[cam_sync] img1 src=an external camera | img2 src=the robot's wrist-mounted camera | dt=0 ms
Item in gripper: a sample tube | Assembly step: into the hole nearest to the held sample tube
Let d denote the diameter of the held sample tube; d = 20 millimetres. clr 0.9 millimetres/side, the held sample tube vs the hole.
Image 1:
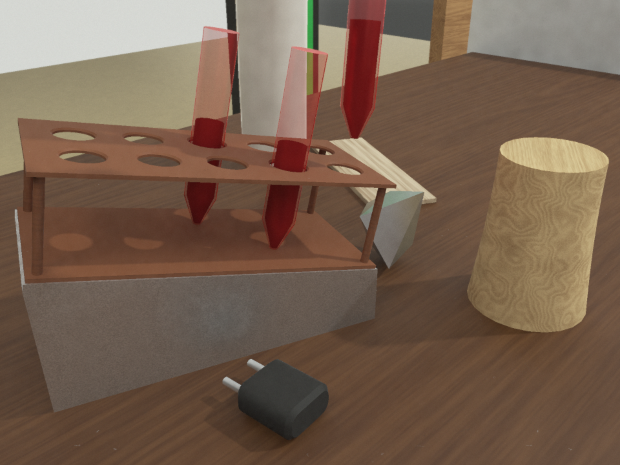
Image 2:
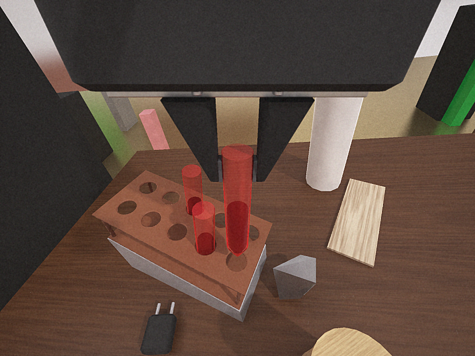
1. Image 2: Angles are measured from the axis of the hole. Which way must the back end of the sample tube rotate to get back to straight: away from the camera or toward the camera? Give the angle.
Toward the camera, 4.6°

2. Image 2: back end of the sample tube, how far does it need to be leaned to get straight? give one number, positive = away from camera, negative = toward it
-4.6°

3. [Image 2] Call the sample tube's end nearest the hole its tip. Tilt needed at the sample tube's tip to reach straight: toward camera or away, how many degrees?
Away, 4.6°

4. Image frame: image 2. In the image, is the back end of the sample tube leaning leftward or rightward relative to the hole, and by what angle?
Leftward, 5.4°

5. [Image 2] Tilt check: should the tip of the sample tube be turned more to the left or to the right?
left

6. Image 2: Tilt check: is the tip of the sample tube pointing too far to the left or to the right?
right

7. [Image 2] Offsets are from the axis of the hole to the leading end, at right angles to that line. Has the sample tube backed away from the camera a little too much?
No
